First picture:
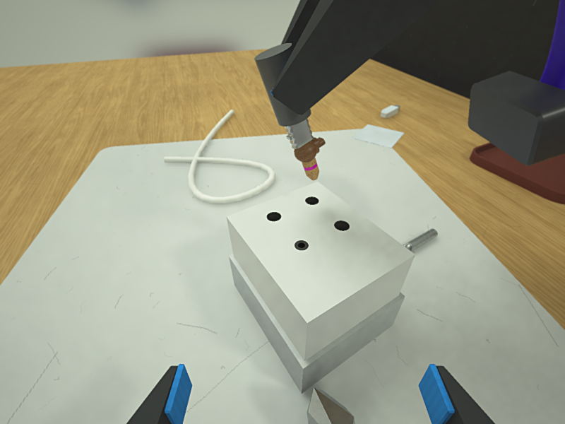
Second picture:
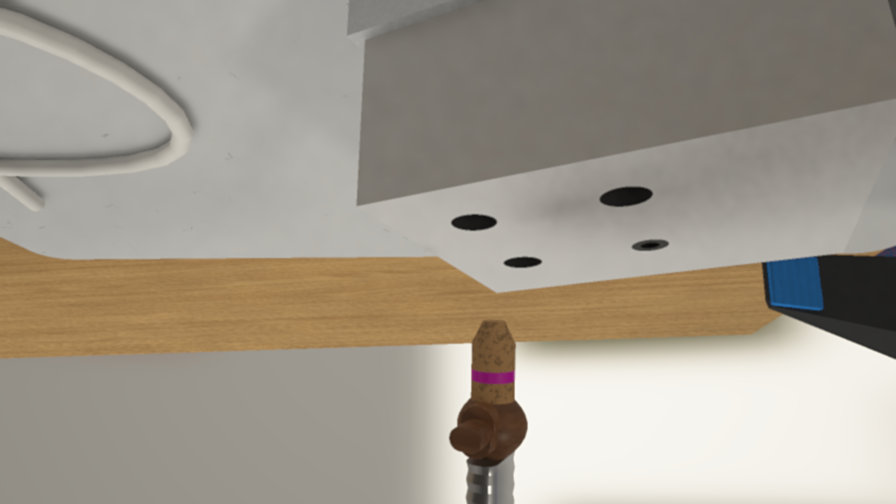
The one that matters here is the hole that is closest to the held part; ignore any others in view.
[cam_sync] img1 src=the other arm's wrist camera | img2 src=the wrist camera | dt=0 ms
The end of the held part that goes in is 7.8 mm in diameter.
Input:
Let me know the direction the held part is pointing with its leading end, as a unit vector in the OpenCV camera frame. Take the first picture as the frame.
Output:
[0.32, 0.72, 0.62]

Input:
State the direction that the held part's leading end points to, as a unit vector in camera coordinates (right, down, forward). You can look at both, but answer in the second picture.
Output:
[0.02, -1.00, 0.00]

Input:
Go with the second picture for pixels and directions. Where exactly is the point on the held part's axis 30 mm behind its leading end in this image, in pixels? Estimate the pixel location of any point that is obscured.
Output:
(491, 489)

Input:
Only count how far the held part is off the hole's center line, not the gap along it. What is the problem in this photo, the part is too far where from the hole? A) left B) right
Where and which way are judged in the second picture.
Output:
B

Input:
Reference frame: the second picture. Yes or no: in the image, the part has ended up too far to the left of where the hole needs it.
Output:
No

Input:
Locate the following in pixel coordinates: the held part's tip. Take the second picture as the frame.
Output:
(494, 320)

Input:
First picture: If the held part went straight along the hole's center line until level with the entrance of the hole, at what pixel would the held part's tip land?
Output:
(312, 203)

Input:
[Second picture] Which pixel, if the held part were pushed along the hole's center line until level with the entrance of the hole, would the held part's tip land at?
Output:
(491, 223)

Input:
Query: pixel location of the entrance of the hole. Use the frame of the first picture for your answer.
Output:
(312, 200)

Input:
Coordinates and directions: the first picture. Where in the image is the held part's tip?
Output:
(314, 178)

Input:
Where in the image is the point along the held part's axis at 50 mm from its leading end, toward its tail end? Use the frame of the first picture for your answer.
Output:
(286, 93)

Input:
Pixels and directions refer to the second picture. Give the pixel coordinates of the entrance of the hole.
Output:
(474, 222)

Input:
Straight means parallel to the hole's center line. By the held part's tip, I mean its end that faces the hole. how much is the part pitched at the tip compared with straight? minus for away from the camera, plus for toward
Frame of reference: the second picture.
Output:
+18°

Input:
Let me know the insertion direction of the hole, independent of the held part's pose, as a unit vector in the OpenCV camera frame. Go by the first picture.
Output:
[0.01, 0.77, 0.63]

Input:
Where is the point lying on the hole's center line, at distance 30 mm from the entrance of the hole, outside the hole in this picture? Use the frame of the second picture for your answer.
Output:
(476, 386)

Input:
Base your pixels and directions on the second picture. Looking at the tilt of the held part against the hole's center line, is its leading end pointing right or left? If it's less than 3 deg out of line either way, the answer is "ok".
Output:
ok

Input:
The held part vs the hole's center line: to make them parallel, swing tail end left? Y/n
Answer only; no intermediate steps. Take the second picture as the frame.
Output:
No

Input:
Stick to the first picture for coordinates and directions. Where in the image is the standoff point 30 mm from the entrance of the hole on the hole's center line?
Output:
(314, 157)

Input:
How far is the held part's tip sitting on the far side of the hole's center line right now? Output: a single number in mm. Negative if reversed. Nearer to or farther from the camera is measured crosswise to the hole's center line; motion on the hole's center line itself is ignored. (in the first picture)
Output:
-3.2
